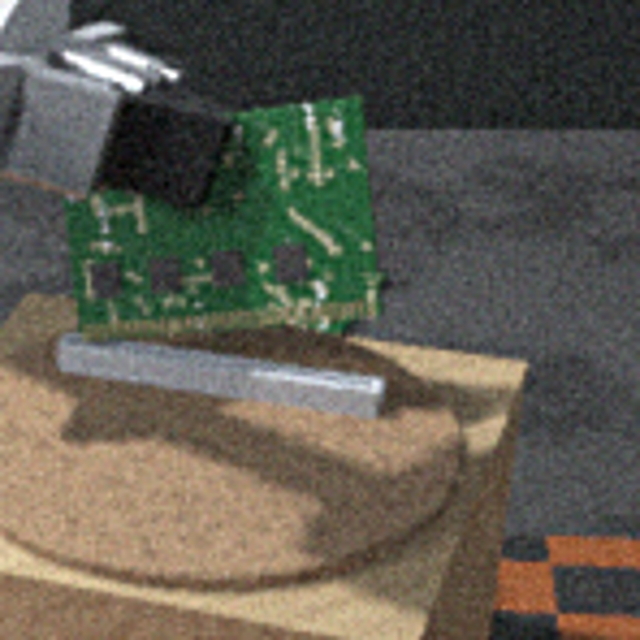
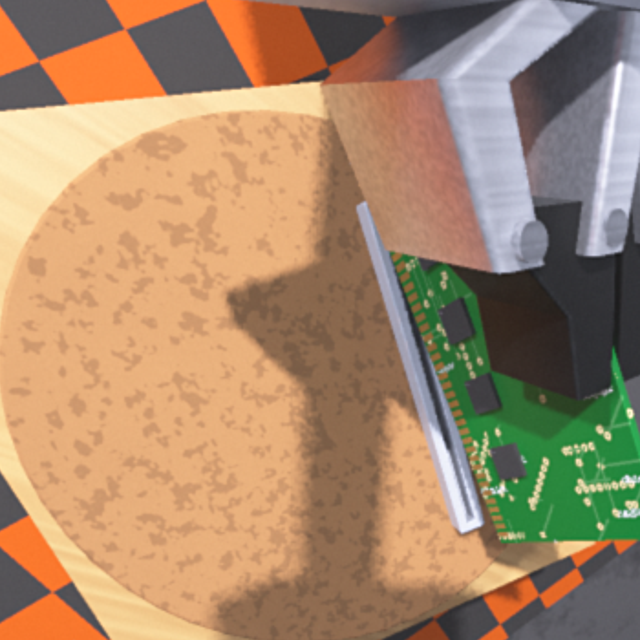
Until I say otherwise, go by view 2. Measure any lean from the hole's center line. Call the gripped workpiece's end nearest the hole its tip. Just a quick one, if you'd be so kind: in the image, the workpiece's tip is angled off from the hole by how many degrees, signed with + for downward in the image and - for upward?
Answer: +21°

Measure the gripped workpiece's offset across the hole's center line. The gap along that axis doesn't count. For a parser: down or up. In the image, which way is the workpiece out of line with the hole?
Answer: down

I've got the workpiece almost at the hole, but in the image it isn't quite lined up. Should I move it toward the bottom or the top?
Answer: top

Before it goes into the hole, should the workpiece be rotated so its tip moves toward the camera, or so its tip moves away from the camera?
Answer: It should be rotated so its tip moves away from the camera.

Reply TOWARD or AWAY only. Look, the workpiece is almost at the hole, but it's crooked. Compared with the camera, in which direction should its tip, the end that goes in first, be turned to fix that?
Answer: AWAY

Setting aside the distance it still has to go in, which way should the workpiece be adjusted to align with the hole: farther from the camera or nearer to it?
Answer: Nearer

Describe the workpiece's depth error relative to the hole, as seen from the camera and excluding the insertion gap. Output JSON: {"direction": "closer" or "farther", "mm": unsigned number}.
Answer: {"direction": "farther", "mm": 1.0}

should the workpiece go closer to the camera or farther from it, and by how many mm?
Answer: closer to the camera, 1.0 mm
